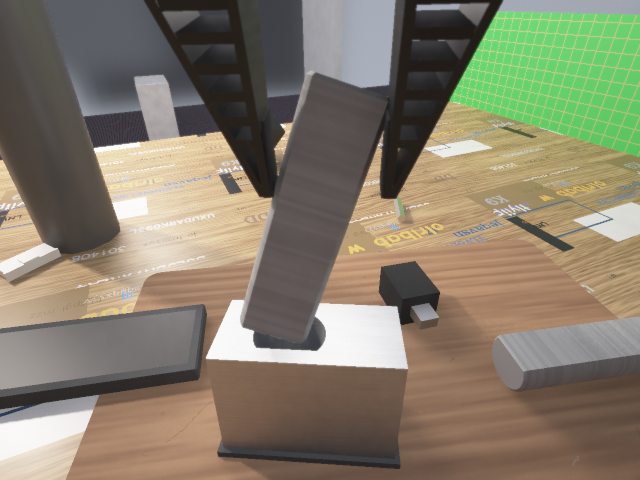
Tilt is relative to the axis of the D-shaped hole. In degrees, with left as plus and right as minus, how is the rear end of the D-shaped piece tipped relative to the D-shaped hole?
-18°
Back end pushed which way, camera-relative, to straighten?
Toward the camera.
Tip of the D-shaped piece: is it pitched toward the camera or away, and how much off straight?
Toward, 2°
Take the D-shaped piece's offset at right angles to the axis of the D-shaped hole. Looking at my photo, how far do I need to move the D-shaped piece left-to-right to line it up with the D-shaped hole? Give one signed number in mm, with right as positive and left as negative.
+6.0 mm
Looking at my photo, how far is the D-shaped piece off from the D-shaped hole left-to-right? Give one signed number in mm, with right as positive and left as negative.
-6.0 mm
